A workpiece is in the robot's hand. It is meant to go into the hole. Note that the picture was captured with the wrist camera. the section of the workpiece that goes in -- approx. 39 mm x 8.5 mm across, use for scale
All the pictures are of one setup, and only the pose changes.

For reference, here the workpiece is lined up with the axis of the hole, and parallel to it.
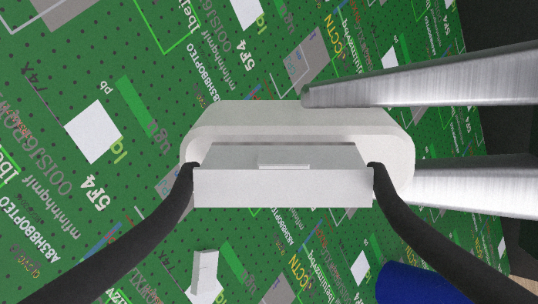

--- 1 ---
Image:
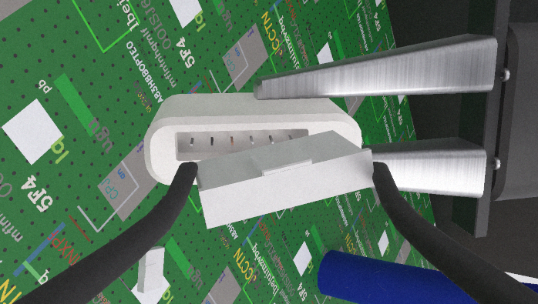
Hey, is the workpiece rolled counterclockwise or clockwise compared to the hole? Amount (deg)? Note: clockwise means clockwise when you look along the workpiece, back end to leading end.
9.6° counterclockwise
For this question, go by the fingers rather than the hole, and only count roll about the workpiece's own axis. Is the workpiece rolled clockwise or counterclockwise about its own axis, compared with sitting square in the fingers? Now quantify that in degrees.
9.6° counterclockwise
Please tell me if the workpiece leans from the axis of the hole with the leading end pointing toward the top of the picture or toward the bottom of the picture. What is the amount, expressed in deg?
0.3° up
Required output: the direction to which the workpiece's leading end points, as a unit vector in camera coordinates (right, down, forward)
[-0.25, -0.25, 0.93]

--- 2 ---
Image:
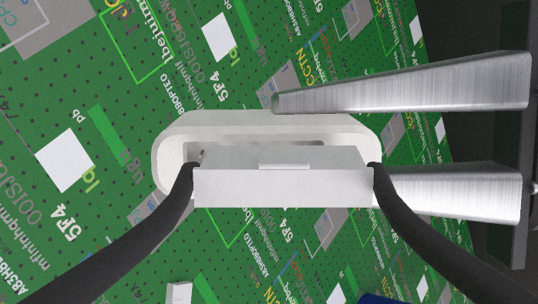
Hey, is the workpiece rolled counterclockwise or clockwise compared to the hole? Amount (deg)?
0.0°
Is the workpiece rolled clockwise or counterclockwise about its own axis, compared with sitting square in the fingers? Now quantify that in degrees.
0.0°
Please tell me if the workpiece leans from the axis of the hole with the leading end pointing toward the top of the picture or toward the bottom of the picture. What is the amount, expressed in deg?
4.3° up
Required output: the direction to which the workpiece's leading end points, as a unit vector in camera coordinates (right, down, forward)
[0.00, -0.25, 0.97]

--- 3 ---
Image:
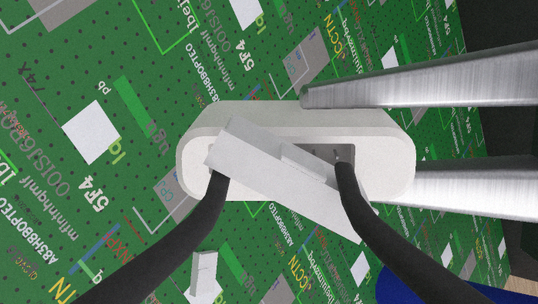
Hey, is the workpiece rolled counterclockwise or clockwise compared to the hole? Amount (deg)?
28.9° clockwise
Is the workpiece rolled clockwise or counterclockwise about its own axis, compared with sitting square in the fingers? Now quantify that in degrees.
28.9° clockwise
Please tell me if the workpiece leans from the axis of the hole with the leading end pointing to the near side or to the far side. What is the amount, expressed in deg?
0.0°
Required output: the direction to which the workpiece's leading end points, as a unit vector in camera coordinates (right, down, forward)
[0.00, -0.25, 0.97]

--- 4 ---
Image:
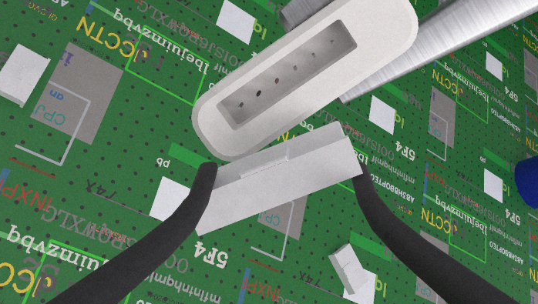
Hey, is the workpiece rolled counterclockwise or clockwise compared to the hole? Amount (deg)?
12.3° clockwise
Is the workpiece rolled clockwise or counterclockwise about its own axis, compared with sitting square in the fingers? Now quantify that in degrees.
22.4° counterclockwise
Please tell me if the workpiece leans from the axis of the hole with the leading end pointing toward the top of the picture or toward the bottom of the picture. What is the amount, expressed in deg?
0.4° up
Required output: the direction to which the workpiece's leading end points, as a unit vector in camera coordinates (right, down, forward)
[0.03, -0.23, 0.97]

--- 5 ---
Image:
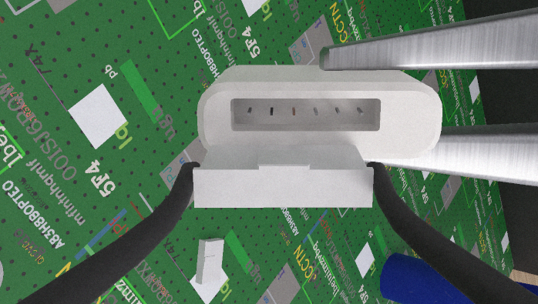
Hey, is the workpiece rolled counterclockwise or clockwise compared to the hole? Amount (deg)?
0.0°
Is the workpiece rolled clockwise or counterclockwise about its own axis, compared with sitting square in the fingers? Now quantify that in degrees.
0.0°
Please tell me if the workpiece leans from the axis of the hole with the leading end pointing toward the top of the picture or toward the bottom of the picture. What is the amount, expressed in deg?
0.2° up
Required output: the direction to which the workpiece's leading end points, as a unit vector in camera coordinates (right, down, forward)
[0.00, -0.25, 0.97]
